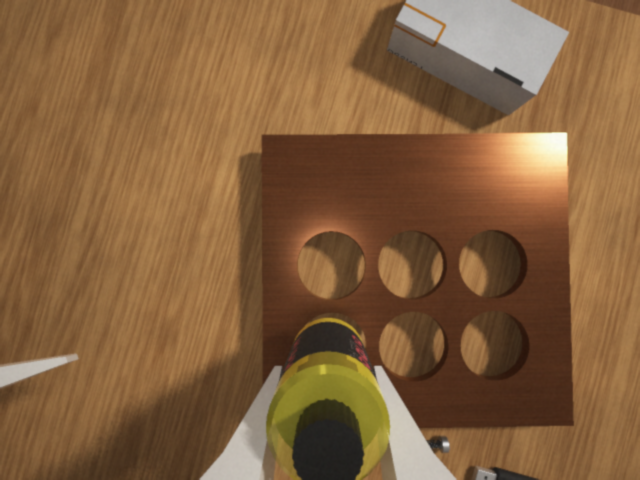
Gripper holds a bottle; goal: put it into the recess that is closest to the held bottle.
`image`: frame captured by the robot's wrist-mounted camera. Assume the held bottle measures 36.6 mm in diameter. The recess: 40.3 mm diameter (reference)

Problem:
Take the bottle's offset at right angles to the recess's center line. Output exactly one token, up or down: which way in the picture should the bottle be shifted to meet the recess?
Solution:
down
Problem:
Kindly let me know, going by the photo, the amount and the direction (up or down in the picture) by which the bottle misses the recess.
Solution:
Up, 3.9 mm
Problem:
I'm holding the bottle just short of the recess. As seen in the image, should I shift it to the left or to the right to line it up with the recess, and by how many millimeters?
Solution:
To the right, 2.7 mm
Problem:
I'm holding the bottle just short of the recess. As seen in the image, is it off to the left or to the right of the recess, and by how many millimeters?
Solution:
To the left, 2.7 mm
